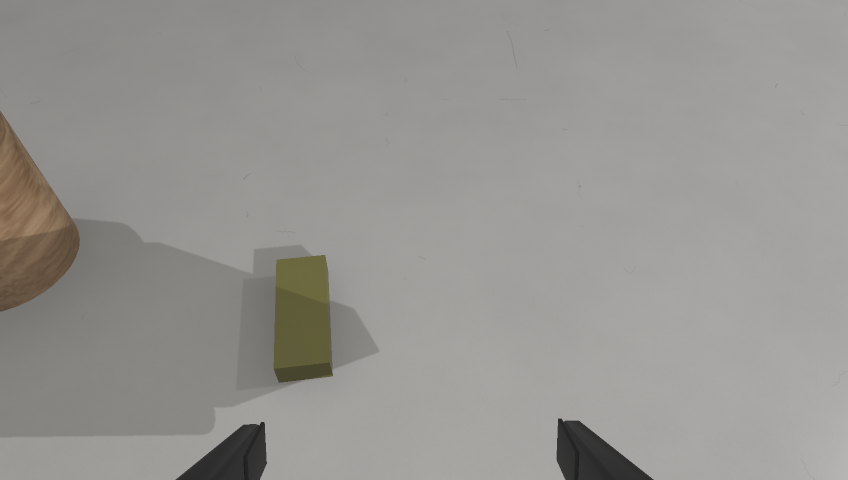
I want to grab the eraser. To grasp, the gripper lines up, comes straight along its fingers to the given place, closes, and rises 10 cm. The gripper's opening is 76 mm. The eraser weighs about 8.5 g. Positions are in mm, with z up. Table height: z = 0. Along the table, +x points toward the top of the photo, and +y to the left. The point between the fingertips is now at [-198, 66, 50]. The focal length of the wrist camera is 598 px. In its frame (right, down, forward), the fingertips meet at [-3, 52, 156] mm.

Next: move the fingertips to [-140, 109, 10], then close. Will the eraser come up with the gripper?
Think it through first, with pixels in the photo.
Open fingertips: [196, 328] and [400, 327]
Their height above the table: 10 mm
Way in: clear.
The fingers overlap it by 8 mm from their tips.
Width at the pads: 20 mm
Once gripped, the pads press on it about 5° from head-on.
Weight: about 8.5 g
Center of mass: [303, 315]
The pads can hold that.
Answer: Yes.
